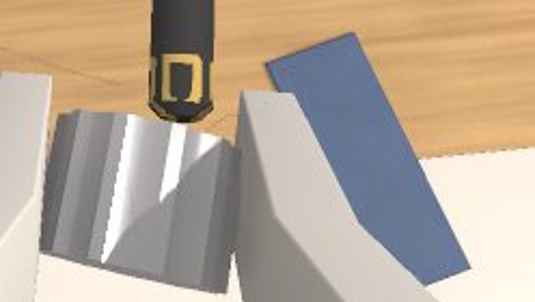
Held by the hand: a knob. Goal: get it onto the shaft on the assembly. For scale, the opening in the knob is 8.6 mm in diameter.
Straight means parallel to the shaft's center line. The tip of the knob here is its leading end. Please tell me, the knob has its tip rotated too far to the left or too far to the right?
Too far to the right.
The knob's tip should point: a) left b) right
a
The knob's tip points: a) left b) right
b
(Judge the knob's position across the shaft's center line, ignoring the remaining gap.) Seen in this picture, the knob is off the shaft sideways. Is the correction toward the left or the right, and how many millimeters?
Toward the right, 4 mm
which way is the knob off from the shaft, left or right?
left
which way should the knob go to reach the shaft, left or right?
right
